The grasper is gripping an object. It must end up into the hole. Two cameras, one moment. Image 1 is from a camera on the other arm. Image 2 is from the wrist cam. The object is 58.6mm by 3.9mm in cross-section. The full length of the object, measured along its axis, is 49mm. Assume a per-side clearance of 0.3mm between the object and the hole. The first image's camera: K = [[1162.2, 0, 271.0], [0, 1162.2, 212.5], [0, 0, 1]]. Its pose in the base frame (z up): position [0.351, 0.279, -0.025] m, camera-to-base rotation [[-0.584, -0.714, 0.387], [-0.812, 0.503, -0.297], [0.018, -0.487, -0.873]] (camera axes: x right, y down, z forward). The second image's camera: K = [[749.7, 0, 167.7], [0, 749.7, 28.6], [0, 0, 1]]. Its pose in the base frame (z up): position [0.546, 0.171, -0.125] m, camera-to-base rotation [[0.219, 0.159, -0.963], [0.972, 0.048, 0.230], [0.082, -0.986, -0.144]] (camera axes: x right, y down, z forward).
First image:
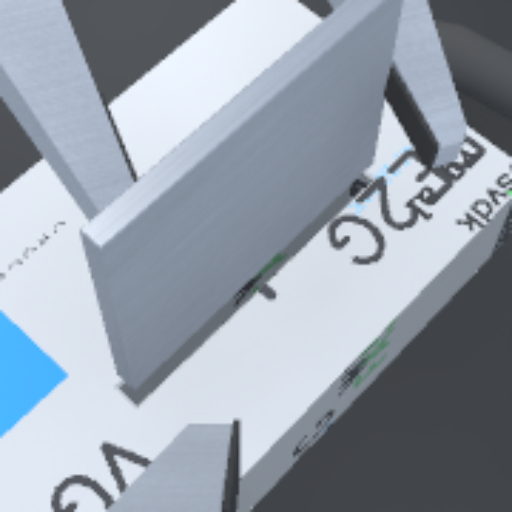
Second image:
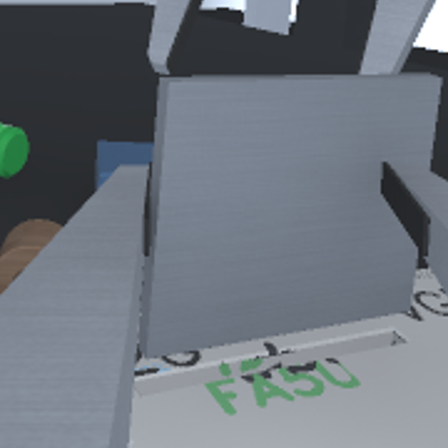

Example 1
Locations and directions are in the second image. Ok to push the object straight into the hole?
Yes. It's lined up and straight, so slide it straight in.
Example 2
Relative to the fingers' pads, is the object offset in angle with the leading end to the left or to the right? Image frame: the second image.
Left
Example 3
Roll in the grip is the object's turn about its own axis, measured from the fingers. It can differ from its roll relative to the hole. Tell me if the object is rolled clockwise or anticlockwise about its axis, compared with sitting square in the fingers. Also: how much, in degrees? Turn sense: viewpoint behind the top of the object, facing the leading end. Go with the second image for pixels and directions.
Anticlockwise, 25°
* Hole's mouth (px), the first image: [251, 278]
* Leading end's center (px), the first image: [252, 263]
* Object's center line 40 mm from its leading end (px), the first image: [253, 134]
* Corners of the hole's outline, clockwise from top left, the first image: [118, 387], [354, 164], [372, 179], [137, 405]
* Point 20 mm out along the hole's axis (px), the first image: [252, 222]
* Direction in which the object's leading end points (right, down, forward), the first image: [-0.02, 0.49, 0.87]
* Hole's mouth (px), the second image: [280, 358]
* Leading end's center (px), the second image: [283, 328]
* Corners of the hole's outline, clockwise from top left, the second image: [132, 378], [393, 328], [408, 340], [141, 394]
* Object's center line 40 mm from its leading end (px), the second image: [306, 125]
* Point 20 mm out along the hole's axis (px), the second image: [291, 259]
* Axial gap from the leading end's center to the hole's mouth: 5.9 mm
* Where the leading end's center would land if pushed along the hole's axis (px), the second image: [280, 357]
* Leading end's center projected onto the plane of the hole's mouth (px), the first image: [251, 279]
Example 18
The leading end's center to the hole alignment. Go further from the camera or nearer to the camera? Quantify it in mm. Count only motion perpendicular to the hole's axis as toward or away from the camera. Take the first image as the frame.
Further, 0.2 mm
